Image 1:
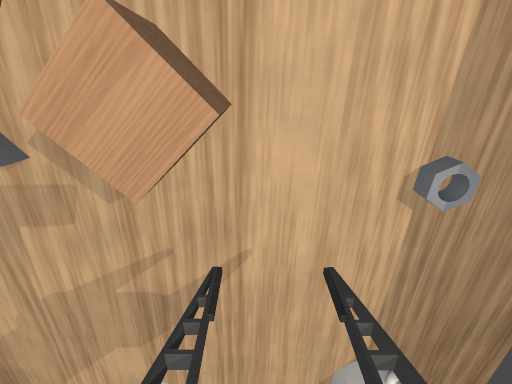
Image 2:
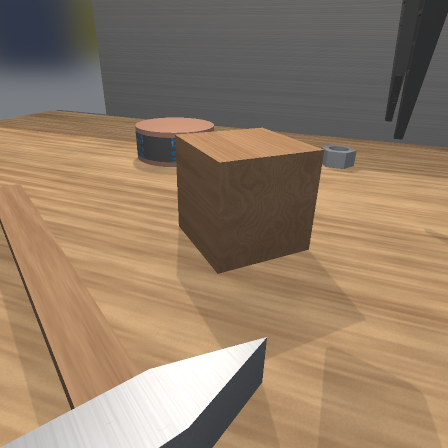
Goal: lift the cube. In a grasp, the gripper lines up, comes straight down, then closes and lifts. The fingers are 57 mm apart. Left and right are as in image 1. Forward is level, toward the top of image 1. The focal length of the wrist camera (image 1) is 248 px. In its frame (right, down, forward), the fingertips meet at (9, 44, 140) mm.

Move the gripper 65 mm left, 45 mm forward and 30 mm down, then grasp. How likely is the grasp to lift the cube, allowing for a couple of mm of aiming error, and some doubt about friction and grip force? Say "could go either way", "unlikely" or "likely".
unlikely
